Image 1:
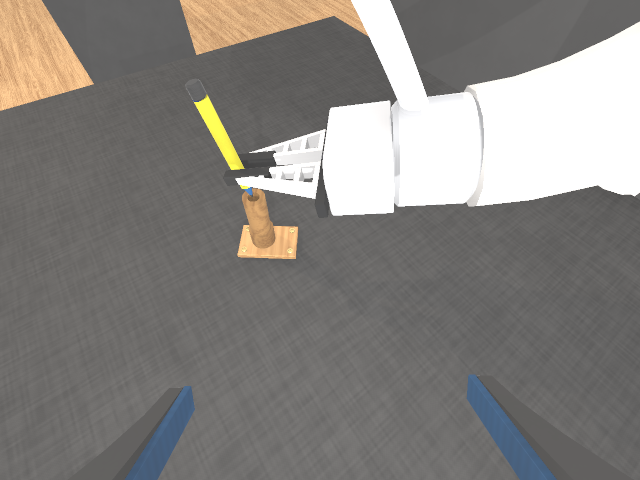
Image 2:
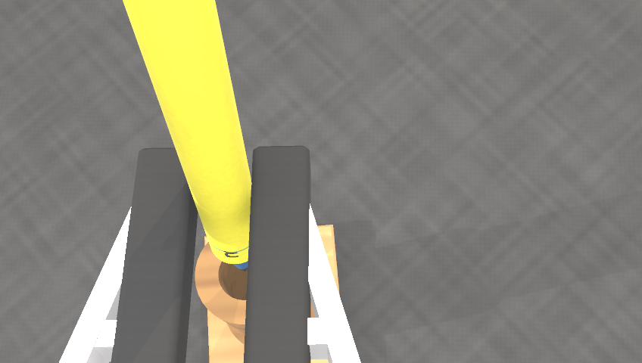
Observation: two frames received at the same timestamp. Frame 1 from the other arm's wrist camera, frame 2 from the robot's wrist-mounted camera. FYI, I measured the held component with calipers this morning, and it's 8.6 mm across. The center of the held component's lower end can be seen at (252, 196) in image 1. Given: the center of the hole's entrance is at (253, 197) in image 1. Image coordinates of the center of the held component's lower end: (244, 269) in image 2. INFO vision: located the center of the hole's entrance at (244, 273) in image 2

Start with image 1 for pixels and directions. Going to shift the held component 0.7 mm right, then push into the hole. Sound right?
Not yet. Swing the held component's upper end 11° right and 7° closer to the camera, pivoting on its leading end. Then make that move, and slide it straight in.
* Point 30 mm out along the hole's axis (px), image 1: (246, 168)
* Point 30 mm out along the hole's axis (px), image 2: (213, 236)
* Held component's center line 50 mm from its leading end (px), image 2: (200, 108)
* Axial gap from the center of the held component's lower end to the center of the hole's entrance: 0.2 mm
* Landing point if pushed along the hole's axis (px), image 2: (244, 269)
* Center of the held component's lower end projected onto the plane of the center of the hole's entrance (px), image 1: (252, 196)
